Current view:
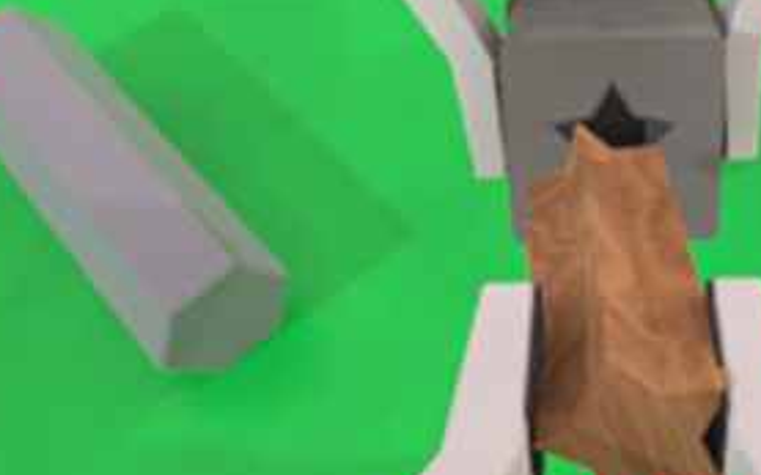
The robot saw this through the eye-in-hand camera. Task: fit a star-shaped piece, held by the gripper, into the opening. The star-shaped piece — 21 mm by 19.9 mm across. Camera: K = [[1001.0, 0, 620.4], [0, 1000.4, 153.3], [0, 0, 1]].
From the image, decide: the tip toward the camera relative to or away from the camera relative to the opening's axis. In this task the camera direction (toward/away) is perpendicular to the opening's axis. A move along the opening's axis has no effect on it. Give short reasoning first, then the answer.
Tip at (599, 184), opening at (613, 145)
Gap along the axis ≈ 24.8 mm
Pushed straight in, it lands at (599, 121)
Its miss has a component of 24.5 px toward the camera
Scale that way ≈ 5.17 px/mm
Offset = 24.5 / 5.17 = 4.7 mm
=> Toward
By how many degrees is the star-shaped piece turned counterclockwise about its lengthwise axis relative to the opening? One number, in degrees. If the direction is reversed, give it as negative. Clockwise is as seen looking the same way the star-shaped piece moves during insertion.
16
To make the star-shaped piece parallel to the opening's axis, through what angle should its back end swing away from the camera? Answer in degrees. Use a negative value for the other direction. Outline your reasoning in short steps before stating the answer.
Tip at (599, 184)
50 mm back along its center line: (632, 392)
If it were straight, that would be at (597, 392)
The difference has a component of 1.0 px away from the camera
At about 7.44 px/mm, that's 1.0 / 7.44 = 0.1 mm
Its back end leans asin(0.1 / 50) = 0° that way
=> 0
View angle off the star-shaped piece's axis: 27°
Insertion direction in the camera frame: [-0.02, -0.42, 0.91]
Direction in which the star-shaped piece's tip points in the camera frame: [-0.09, -0.42, 0.90]
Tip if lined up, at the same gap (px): (615, 211)
